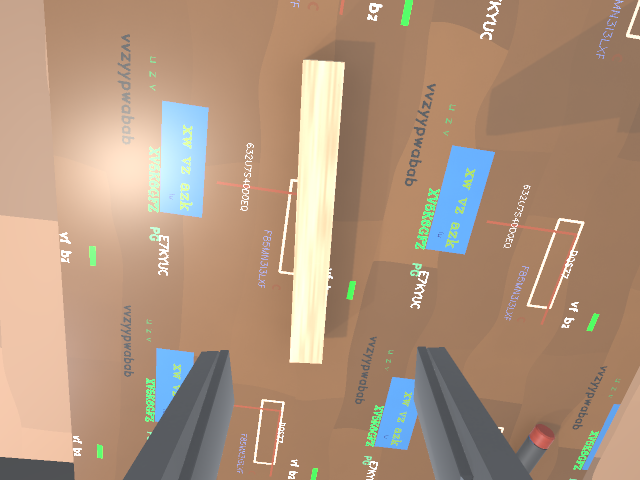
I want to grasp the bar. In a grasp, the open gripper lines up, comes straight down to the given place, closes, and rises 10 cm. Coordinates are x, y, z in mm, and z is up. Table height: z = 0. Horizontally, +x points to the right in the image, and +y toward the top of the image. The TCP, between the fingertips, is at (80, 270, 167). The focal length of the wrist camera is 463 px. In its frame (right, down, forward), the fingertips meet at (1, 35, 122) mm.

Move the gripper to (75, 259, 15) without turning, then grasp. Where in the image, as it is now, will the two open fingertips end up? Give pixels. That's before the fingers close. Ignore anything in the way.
(269, 220) and (353, 218)

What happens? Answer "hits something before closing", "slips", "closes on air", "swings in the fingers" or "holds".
holds

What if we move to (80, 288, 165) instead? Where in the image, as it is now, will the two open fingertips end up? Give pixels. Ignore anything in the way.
(228, 313) and (419, 310)

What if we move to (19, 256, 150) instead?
(46, 376) and (202, 374)

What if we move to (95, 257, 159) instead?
(290, 395) and (456, 392)

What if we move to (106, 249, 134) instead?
(328, 362) and (468, 360)
